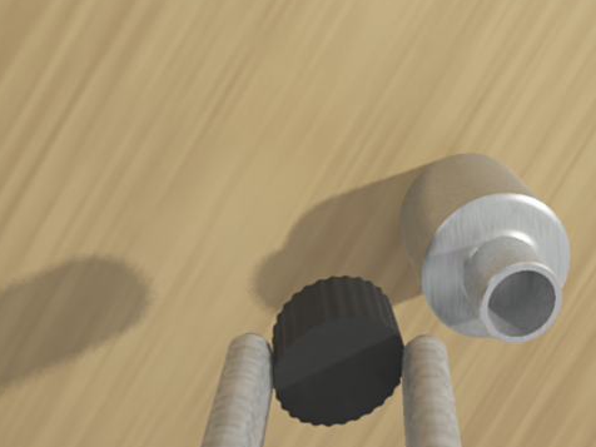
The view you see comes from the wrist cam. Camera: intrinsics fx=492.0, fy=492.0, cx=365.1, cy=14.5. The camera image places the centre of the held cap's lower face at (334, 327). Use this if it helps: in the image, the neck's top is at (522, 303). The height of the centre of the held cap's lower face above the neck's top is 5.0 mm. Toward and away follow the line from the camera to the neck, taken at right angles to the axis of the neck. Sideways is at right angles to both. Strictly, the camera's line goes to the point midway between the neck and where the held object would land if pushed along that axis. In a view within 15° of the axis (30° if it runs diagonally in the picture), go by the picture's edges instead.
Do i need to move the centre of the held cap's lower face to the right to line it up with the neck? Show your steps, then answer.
Leading end at (334, 327), neck at (522, 303)
Gap along the axis ≈ 5.0 mm
Pushed straight on, it lands at (332, 312)
Its miss has a component of 179.6 px to the left
Scale that way ≈ 3.8 px/mm
Offset = 179.6 / 3.8 = 47.3 mm
Final answer: yes

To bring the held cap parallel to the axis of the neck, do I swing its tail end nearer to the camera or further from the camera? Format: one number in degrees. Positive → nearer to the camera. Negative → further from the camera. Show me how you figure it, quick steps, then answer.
Leading end at (334, 327)
10 mm back along its center line: (340, 364)
If it were straight, that would be at (338, 360)
The difference has a component of 4.5 px further from the camera
At about 3.83 px/mm, that's 4.5 / 3.83 = 1.2 mm
Its tail end leans asin(1.2 / 10) = 7° that way, so its leading end points nearer to the camera
Final answer: +7

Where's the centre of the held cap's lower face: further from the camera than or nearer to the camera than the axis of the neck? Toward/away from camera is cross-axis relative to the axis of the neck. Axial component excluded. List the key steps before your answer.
Leading end at (334, 327), neck at (522, 303)
Gap along the axis ≈ 5.0 mm
Pushed straight on, it lands at (332, 312)
Its miss has a component of 73.2 px nearer to the camera
Scale that way ≈ 3.3 px/mm
Offset = 73.2 / 3.3 = 22.2 mm
Final answer: nearer

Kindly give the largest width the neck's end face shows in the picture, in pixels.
86

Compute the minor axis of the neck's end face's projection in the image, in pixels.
72

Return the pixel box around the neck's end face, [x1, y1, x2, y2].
[481, 264, 561, 342]

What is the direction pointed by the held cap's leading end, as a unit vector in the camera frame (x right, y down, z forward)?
[-0.21, -0.24, 0.95]

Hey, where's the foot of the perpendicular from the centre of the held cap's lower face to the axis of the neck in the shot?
(530, 317)
